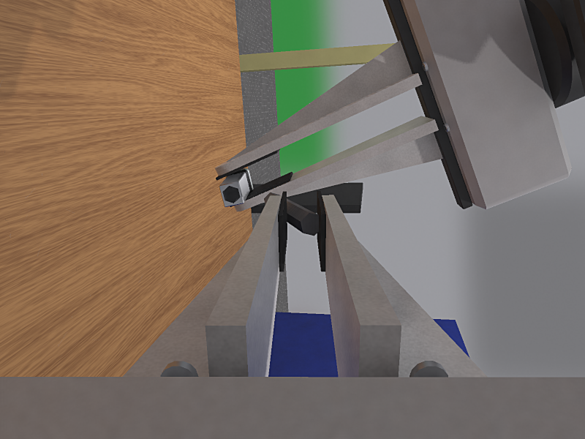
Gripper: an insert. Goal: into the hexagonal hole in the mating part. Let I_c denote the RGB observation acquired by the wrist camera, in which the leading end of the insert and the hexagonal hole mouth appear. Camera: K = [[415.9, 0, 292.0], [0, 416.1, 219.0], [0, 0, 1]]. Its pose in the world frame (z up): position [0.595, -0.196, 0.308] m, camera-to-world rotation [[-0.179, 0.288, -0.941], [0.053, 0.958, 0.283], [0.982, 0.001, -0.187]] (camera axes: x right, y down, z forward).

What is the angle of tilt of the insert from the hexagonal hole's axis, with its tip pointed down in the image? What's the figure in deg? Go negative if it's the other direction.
5
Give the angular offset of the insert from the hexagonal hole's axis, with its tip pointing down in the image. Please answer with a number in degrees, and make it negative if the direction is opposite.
5
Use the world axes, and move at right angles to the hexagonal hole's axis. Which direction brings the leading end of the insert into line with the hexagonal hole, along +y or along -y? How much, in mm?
4.2 mm -y
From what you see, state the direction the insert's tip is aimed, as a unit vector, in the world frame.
[-0.88, 0.07, -0.46]
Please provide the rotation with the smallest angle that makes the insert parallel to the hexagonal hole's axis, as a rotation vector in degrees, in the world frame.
[-1, 18, 4]
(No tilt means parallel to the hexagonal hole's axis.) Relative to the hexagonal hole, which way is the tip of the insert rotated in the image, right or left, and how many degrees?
Left, 18 degrees
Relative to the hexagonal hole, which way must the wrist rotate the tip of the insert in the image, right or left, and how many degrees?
Right, 18 degrees
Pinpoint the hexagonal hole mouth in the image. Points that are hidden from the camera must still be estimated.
(231, 194)
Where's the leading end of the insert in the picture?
(272, 200)
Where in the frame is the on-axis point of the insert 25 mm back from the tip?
(285, 208)
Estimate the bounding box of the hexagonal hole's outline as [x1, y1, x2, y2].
[222, 186, 240, 203]
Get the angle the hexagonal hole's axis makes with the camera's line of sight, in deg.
16
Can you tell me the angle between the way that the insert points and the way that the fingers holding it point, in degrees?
19
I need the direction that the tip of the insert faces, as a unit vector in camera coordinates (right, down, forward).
[-0.29, -0.19, 0.94]
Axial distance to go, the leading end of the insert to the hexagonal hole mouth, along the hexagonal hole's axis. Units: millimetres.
1.6 mm
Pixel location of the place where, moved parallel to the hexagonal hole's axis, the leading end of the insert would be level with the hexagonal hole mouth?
(272, 200)
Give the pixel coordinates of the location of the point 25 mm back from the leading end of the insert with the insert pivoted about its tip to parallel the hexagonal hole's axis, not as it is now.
(269, 213)
